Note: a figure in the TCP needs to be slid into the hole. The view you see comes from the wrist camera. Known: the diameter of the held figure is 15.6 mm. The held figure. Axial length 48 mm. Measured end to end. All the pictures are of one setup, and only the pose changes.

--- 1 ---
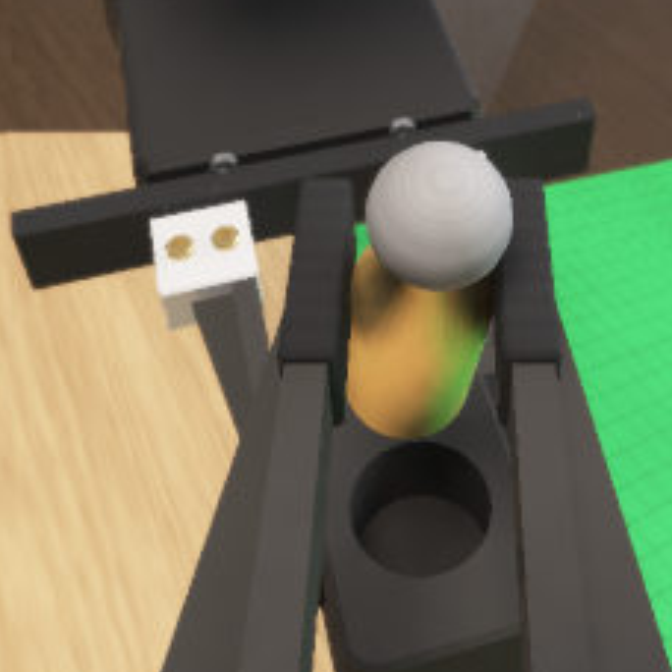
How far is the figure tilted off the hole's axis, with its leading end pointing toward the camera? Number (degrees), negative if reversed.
-14

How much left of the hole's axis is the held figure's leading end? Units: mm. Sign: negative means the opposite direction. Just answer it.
1.3

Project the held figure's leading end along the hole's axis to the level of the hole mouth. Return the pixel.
(409, 471)

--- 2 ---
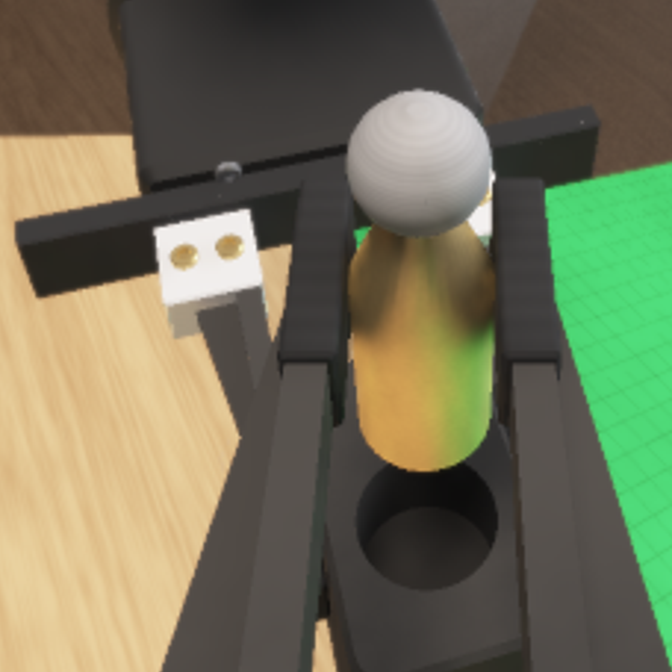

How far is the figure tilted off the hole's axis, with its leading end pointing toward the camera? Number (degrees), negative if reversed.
0

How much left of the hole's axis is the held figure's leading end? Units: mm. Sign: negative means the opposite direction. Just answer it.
0.0

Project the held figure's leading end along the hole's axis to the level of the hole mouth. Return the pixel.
(426, 518)

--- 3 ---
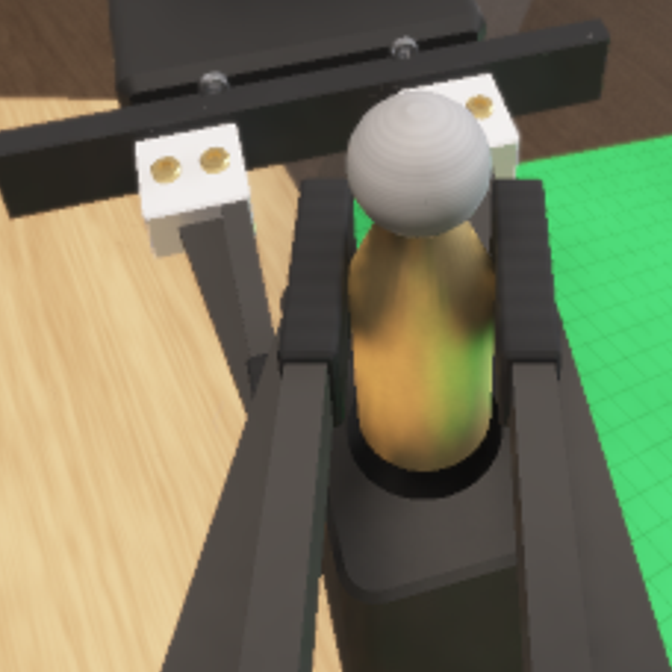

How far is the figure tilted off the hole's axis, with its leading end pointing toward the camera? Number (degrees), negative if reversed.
0

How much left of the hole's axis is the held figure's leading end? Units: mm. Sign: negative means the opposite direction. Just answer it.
0.0

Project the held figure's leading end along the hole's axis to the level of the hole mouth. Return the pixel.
(424, 426)

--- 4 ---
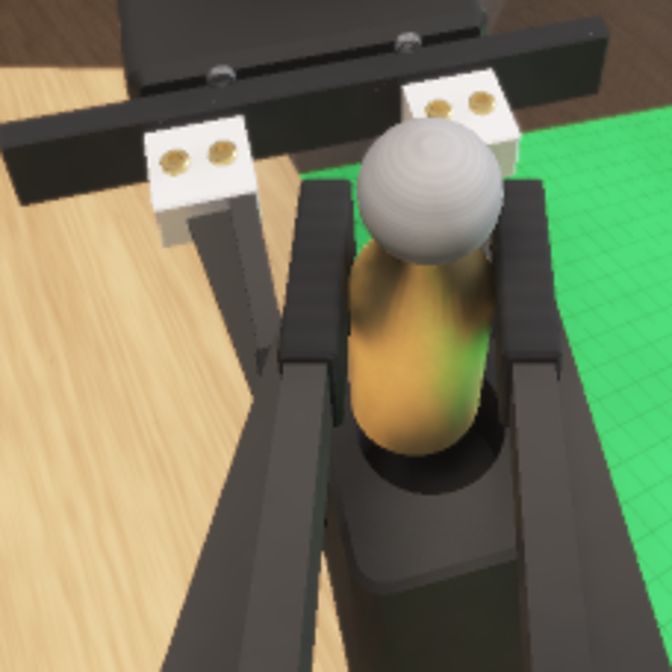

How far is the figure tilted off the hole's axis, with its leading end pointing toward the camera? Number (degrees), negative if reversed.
-5

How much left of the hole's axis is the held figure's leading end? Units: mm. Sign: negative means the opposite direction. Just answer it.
2.0

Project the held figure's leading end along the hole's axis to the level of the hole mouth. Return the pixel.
(414, 422)

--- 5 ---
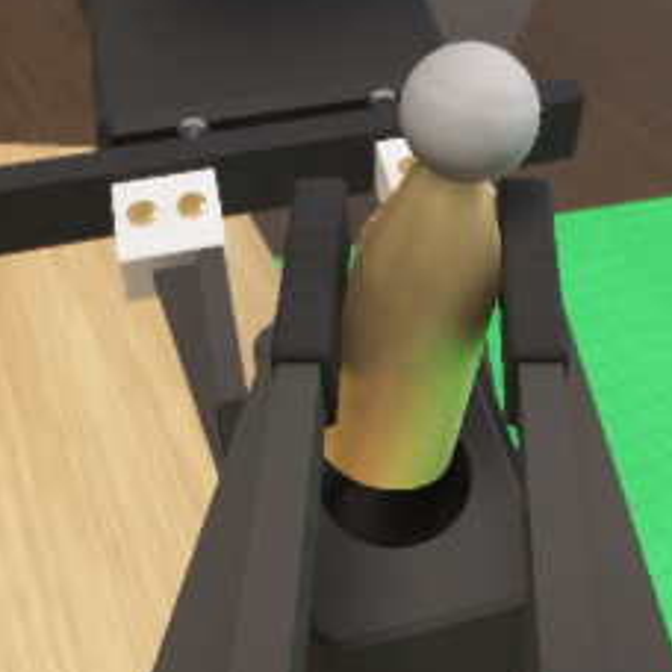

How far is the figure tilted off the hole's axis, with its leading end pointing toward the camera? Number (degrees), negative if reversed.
14

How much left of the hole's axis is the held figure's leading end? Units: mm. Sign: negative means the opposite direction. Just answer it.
1.5

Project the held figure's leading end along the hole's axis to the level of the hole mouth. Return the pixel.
(381, 503)
